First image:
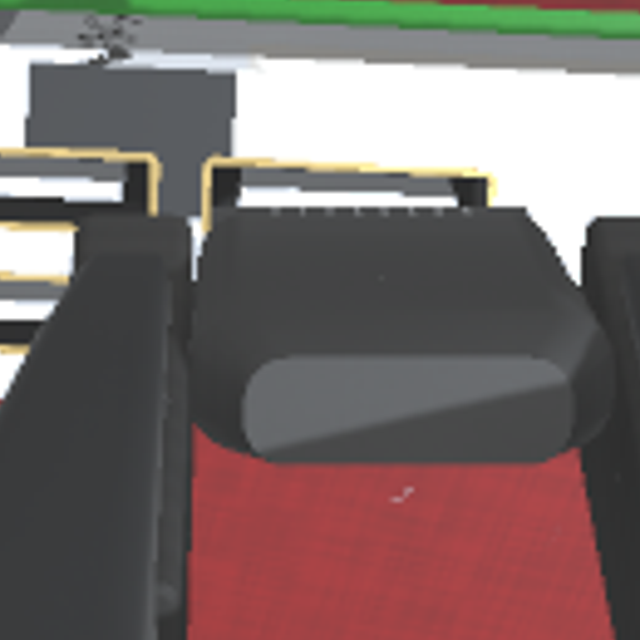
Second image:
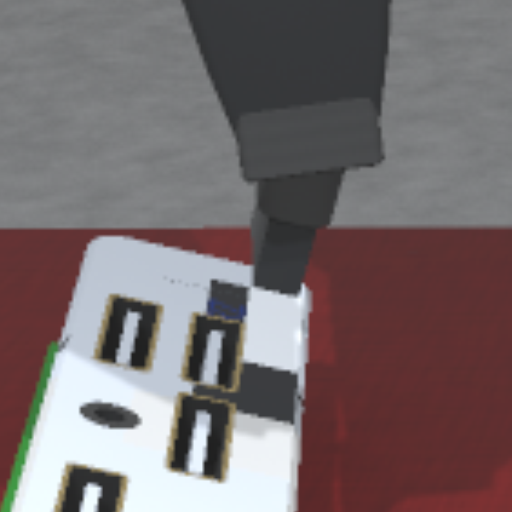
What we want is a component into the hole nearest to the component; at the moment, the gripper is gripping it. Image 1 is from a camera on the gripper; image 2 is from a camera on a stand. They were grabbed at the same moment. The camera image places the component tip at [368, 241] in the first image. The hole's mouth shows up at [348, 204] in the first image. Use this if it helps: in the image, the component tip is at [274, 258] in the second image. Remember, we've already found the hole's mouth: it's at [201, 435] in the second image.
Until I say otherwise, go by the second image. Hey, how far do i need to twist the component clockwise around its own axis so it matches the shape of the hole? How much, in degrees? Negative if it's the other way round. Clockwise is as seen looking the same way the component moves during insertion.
+3
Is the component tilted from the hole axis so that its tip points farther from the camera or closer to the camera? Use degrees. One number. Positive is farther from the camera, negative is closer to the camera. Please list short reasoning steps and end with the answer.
If it were straight, the component would be seen about 71° from end-on
It's seen about 71° from end-on
Its back end leans 71 - 71 = 0°
So: 0
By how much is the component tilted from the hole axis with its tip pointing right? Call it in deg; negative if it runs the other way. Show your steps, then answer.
Tip at [274, 258]
10 mm back along its center line: [291, 190]
If it were straight, that would be at [290, 190]
The difference has a component of 1.5 px right
At about 7.42 px/mm, that's 1.5 / 7.42 = 0.2 mm
Its back end leans asin(0.2 / 10) = 1° that way, so its tip points left
So: -1
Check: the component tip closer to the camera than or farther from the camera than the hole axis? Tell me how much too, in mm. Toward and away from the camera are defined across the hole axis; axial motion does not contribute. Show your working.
The second image: tip at [274, 258], hole at [201, 435]
The first image: tip at [368, 241], hole at [348, 204]
Let g be the gap along the axis, d the offset away from the second image's camera, and s the offset to the right in the second image
s ≈ 4.1 mm
In the second image it looks 25.8 mm out along the axis: 0.92 g + 0.38 d = 25.8
In the first image it looks 1.2 mm across the axis (right is positive): -0.96 d + 0.27 s = 1.2
Solving: g = 28.1 mm, d = -0.1 mm
So: closer, 0.1 mm
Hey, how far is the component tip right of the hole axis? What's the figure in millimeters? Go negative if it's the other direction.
+4.1
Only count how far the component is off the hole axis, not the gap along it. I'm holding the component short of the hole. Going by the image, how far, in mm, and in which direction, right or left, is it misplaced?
4.1 mm, right
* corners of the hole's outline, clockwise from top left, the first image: [211, 163], [489, 177], [483, 244], [208, 231]
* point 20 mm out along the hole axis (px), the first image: [359, 261]
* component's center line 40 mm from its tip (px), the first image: [403, 391]
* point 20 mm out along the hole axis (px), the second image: [232, 304]
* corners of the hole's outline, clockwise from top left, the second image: [182, 394], [230, 404], [220, 480], [170, 468]
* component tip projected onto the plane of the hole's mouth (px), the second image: [230, 442]
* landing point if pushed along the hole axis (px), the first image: [352, 164]
